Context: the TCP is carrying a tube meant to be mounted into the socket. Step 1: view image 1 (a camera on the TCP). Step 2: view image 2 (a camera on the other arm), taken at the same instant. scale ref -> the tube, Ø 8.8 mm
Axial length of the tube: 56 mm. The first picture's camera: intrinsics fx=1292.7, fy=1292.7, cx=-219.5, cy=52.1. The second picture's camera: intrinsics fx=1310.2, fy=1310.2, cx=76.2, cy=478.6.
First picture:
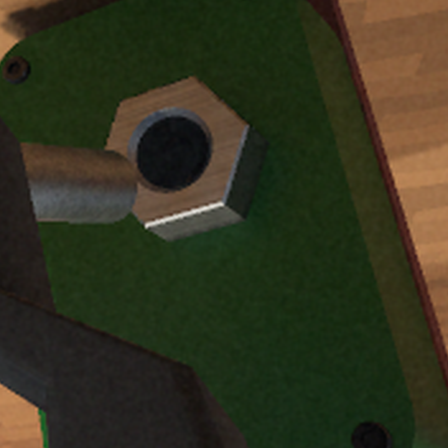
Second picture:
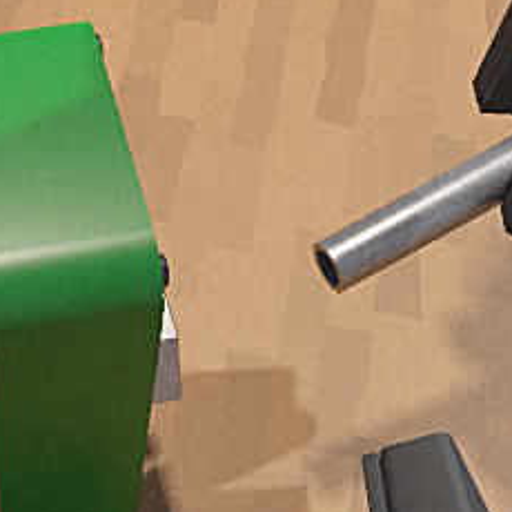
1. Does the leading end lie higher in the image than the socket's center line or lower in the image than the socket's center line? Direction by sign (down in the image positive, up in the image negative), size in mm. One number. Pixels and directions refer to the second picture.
-6.8

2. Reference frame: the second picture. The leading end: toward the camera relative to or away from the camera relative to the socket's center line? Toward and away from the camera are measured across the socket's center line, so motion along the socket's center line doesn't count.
Toward

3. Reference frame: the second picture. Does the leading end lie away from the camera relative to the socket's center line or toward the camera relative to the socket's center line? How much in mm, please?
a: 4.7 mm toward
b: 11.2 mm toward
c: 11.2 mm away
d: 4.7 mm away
b

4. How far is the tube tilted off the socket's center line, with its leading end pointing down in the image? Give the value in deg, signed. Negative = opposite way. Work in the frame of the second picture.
19

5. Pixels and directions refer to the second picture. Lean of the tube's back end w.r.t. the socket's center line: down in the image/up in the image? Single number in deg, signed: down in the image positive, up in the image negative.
-19
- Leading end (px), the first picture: [107, 186]
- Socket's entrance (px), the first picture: [168, 149]
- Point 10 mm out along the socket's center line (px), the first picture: [138, 127]
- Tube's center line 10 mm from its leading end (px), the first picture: [52, 183]
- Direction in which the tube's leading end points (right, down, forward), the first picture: [0.79, 0.10, 0.60]
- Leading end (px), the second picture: [327, 268]
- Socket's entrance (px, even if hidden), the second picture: [165, 340]
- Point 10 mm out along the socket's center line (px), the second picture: [224, 329]
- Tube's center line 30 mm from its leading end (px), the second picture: [491, 178]
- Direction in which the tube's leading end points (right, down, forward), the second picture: [-0.87, 0.48, -0.07]
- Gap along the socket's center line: 25.0 mm
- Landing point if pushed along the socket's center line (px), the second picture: [172, 294]
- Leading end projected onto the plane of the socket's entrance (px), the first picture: [189, 238]

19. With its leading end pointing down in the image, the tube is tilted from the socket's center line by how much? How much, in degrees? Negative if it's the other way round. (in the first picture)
-10
